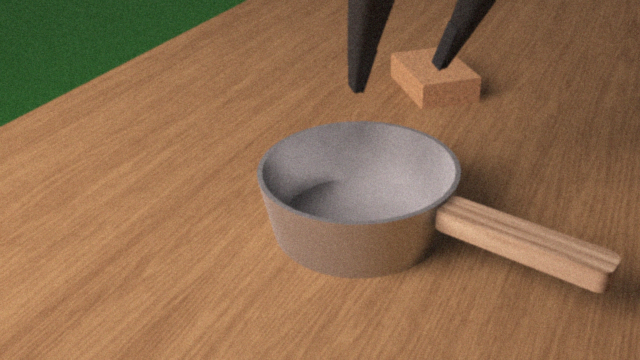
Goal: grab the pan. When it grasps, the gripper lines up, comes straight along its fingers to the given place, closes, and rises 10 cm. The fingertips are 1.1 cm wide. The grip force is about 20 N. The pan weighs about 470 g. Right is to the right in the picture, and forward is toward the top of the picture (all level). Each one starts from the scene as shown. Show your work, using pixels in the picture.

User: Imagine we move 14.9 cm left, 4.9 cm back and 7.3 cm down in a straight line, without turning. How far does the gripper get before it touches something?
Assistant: Path of the gripper's tip: (398, 77) to (198, 204)
Height above the table: 8.5 cm to 1.3 cm
After 11.2 cm, a finger hits the pan at (306, 141).
Answer: About 11.2 cm

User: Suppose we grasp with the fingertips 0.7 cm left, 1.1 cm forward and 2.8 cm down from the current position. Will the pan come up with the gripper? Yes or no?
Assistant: Open fingertips: (350, 116) and (422, 95)
Their height above the table: 5.7 cm
Way in: clear.
Between the pads: nothing. They close 0.8 cm short of it.
Answer: No
